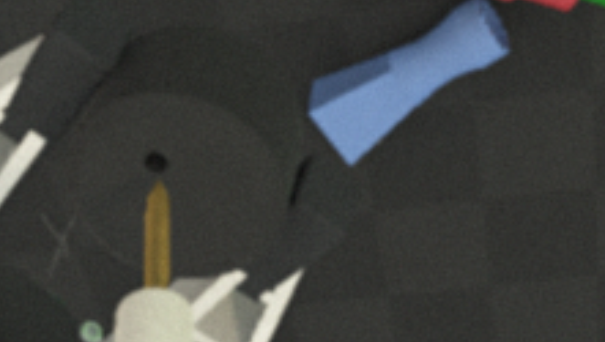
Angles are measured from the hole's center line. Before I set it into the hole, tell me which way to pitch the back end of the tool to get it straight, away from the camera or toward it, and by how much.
Away from the camera by 4°

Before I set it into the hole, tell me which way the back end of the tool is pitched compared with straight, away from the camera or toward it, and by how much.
Toward the camera by 4°

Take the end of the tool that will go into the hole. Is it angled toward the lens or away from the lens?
Away from the lens

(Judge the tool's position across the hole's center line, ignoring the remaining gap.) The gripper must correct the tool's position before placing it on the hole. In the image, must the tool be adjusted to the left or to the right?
To the left

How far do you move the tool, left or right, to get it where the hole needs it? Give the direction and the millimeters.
1.2 mm left

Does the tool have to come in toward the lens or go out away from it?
in

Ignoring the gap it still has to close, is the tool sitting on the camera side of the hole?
No

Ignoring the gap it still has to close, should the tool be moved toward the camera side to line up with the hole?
Yes

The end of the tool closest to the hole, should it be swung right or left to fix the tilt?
It should be swung right.

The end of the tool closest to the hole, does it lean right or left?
It leans left.
